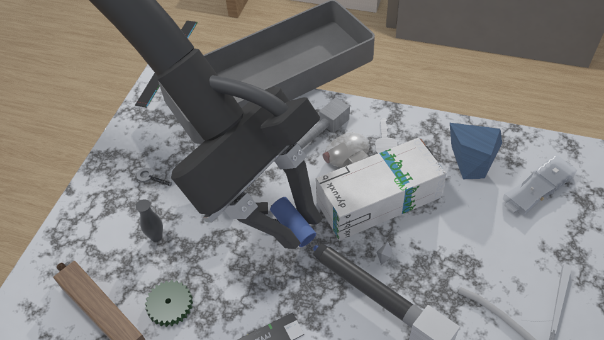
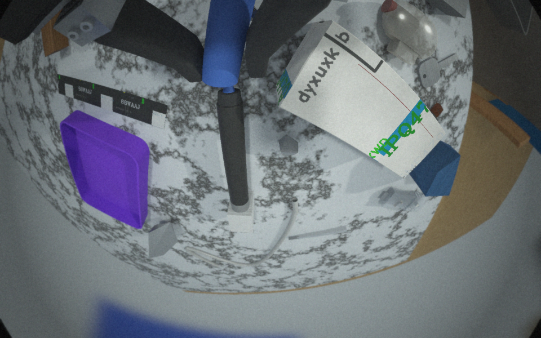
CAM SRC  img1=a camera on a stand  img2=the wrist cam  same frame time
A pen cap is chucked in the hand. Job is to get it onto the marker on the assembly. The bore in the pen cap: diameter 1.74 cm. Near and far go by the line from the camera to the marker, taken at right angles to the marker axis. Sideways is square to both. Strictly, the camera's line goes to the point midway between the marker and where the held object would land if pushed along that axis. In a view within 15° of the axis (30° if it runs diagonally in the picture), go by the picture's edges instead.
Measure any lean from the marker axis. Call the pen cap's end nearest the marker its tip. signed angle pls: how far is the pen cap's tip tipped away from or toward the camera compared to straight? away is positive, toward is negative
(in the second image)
+12°
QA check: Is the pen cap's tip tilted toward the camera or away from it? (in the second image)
The tip is tilted 12° away from the camera.
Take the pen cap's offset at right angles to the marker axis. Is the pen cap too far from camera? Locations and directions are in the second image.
No
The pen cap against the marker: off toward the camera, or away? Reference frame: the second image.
toward the camera
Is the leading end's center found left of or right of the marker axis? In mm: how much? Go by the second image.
left, 4.9 mm
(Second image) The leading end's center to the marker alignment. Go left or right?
right
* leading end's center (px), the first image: (308, 240)
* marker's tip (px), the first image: (314, 247)
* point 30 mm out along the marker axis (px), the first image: (291, 230)
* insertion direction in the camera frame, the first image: [0.76, 0.49, -0.43]
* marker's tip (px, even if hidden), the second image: (228, 83)
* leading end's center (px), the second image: (219, 79)
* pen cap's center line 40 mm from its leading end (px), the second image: (231, 9)
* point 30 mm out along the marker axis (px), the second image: (226, 36)
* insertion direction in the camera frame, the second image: [-0.03, 0.75, 0.66]
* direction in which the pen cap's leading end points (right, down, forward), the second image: [-0.24, 0.61, 0.75]
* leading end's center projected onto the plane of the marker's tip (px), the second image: (220, 88)
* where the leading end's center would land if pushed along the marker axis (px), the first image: (312, 243)
